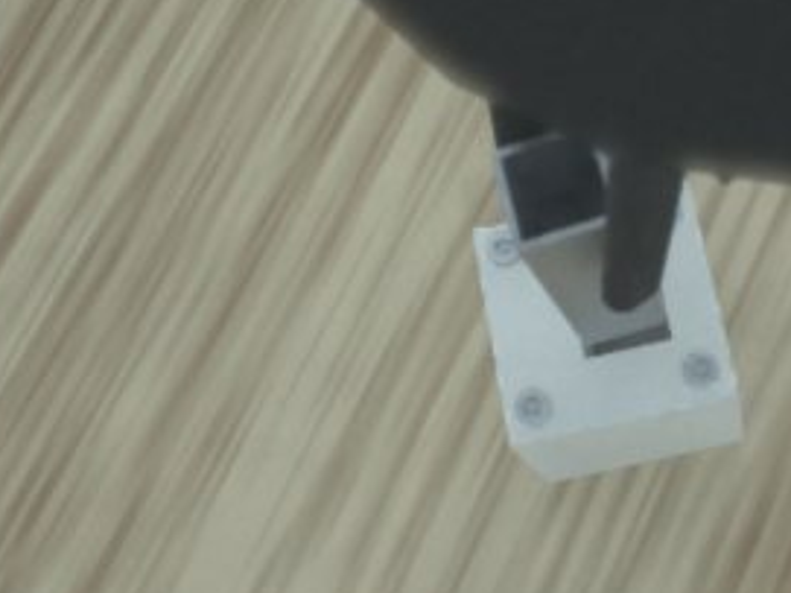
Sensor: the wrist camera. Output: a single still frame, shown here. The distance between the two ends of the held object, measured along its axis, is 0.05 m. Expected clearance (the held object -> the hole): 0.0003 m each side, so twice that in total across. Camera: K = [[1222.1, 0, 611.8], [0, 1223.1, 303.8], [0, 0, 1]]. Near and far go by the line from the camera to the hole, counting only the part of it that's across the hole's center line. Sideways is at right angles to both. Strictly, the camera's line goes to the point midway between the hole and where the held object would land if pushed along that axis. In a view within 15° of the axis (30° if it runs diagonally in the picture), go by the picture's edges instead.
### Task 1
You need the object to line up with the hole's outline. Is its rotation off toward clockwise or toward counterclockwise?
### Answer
It's off toward counterclockwise.

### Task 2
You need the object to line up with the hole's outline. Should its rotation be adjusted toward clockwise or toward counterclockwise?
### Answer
It should be adjusted toward clockwise.

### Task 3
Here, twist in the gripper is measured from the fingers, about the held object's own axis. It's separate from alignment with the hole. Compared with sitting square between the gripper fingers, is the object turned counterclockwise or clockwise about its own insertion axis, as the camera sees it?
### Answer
Clockwise

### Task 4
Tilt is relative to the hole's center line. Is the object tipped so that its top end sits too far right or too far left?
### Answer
left

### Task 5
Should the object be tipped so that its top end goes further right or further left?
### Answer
right
